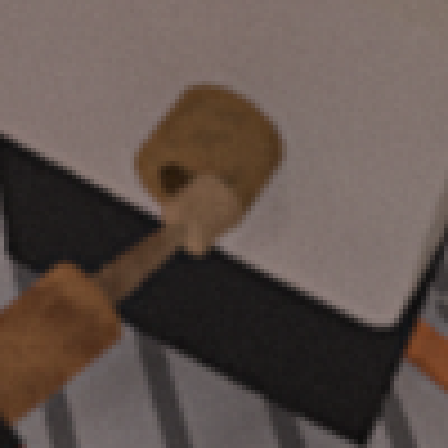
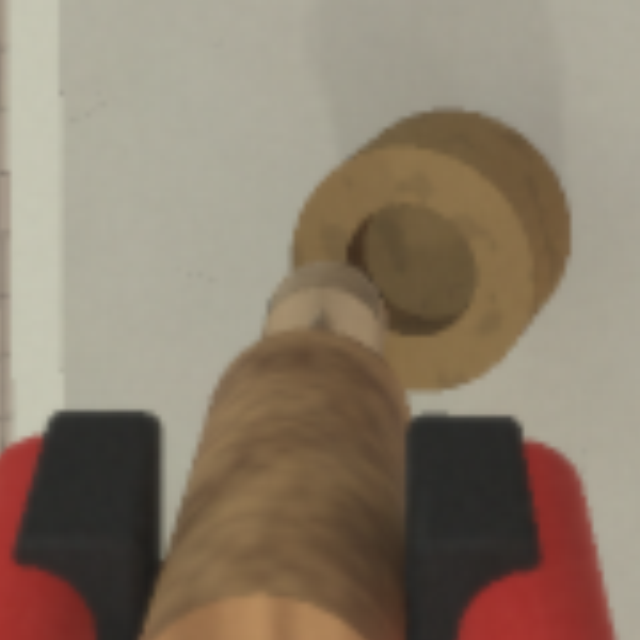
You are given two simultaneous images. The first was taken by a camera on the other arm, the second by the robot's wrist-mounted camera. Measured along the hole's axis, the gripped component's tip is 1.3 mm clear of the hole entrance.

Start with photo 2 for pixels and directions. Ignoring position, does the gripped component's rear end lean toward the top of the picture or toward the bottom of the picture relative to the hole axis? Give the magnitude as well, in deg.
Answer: 2 deg up

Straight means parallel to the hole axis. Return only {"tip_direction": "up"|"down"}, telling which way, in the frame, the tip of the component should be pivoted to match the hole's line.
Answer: {"tip_direction": "up"}

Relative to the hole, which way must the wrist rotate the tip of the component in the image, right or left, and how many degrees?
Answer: Right, 15 degrees

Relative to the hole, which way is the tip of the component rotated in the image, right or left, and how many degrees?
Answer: Left, 15 degrees

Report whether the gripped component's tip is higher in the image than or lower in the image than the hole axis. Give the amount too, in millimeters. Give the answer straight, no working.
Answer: 4.1 mm lower

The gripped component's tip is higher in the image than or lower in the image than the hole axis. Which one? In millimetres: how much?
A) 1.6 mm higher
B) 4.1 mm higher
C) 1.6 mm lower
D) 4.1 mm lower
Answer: D

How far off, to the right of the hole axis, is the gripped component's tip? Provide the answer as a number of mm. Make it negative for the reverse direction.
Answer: -6.5
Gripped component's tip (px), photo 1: (221, 197)
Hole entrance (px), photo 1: (187, 188)
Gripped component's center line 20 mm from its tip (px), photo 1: (124, 275)
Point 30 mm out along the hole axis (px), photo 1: (82, 330)
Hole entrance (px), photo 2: (410, 270)
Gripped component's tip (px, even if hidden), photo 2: (326, 318)
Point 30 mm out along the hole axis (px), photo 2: (287, 395)
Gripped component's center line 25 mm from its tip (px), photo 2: (310, 420)
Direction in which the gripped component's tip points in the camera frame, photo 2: [0.03, -0.11, 0.99]
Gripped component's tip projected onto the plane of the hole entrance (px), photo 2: (331, 313)
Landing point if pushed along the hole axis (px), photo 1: (225, 191)

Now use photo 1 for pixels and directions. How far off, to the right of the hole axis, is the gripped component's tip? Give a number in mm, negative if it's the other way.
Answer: +5.0

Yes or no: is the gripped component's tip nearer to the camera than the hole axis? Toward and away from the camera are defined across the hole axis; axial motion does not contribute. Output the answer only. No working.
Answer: Yes

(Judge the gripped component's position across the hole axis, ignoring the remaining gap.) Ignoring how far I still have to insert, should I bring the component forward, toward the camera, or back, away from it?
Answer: I should bring it back.
